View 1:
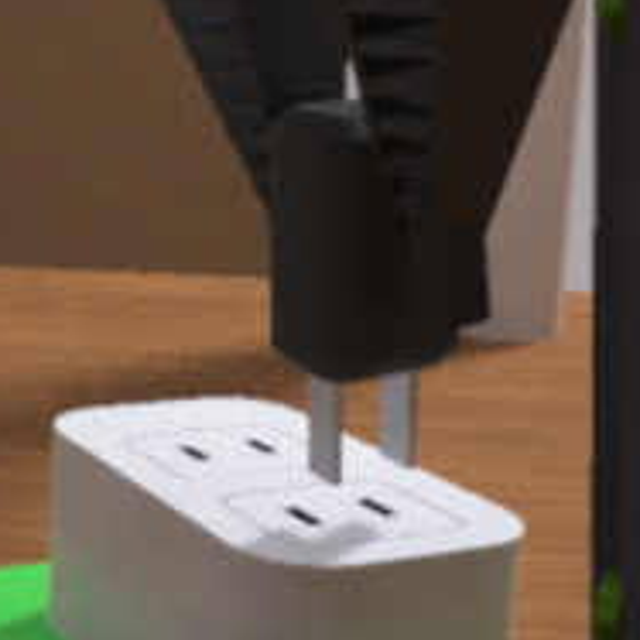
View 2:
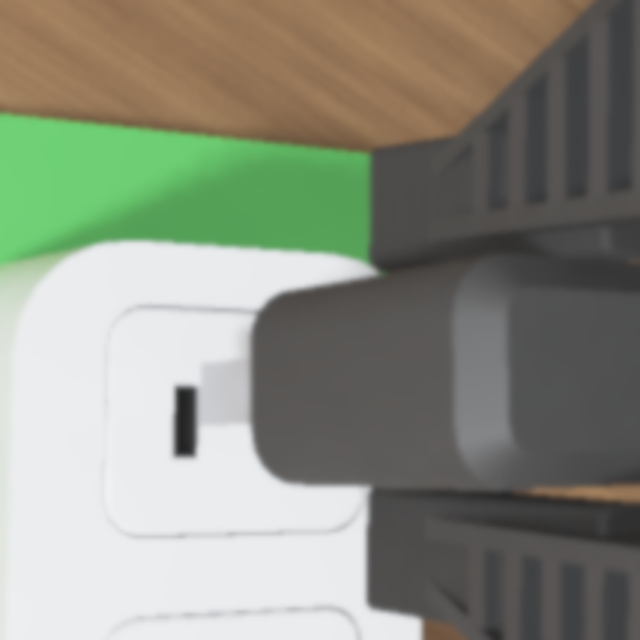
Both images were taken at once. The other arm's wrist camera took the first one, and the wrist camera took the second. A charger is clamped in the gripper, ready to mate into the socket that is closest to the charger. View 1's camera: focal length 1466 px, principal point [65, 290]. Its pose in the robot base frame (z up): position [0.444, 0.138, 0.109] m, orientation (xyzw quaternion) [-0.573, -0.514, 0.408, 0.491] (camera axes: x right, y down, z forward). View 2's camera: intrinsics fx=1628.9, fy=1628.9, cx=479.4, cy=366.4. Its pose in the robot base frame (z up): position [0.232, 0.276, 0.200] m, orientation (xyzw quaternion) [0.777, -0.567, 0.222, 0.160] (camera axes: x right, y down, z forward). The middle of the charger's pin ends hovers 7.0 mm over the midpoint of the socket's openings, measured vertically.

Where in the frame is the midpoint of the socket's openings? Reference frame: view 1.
[340, 511]

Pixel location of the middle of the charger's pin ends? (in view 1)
[361, 471]

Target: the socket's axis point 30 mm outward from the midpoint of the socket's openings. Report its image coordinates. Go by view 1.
[355, 309]

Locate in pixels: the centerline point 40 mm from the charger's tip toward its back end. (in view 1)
[367, 196]

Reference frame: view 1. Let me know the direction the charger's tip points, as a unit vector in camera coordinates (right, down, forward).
[0.03, 0.96, 0.26]

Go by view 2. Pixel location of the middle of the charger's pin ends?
[261, 394]

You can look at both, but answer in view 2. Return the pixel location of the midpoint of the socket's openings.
[242, 422]

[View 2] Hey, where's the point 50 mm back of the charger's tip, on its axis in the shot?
[580, 372]

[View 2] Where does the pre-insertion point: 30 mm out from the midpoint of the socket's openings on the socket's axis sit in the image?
[375, 430]

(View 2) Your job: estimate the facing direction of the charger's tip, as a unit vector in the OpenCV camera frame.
[-0.61, 0.05, 0.79]

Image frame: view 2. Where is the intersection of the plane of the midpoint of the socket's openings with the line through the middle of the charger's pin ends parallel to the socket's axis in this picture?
[233, 394]

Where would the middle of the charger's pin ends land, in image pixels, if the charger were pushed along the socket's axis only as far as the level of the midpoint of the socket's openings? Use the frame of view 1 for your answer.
[357, 517]

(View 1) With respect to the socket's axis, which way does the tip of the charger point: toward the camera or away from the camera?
away

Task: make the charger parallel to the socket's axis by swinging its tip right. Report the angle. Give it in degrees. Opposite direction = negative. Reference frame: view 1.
-3

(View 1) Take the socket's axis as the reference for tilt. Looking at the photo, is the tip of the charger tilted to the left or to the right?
To the right.

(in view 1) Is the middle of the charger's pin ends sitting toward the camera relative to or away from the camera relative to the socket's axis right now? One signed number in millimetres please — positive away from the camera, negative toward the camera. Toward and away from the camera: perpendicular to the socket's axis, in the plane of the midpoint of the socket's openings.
-1.8

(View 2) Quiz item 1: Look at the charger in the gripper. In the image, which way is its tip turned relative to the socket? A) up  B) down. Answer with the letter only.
B

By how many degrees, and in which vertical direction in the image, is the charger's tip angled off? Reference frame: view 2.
3° down
